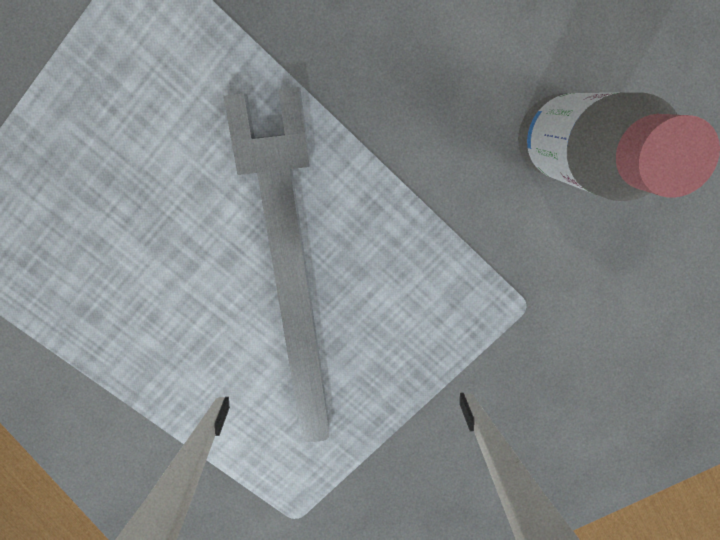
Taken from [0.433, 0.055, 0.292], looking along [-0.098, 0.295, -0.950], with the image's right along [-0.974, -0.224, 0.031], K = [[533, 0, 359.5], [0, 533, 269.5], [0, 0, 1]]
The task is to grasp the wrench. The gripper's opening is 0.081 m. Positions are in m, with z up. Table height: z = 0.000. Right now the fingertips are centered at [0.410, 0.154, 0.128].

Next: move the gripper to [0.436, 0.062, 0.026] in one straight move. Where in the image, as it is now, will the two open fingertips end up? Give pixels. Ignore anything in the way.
[246, 111] and [415, 111]

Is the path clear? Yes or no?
Yes

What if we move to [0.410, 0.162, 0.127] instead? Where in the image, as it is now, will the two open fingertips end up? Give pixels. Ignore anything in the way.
[226, 419] and [452, 415]

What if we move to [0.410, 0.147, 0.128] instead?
[232, 385] and [464, 381]

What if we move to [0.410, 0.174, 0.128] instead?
[222, 449] and [445, 445]

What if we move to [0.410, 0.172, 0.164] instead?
[195, 522] and [467, 515]
